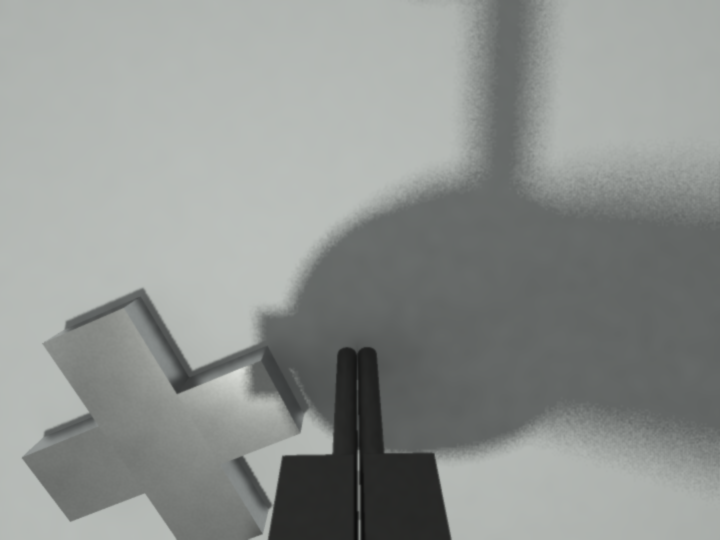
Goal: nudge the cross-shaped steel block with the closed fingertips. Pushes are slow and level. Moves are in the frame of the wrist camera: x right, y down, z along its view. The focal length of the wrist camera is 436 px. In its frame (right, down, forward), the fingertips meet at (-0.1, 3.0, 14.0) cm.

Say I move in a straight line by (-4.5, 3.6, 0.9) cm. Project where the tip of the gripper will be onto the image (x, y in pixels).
(225, 462)

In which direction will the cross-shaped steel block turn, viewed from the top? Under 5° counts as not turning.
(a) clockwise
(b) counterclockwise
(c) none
a

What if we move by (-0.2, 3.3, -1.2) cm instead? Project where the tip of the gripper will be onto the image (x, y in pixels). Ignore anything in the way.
(350, 485)
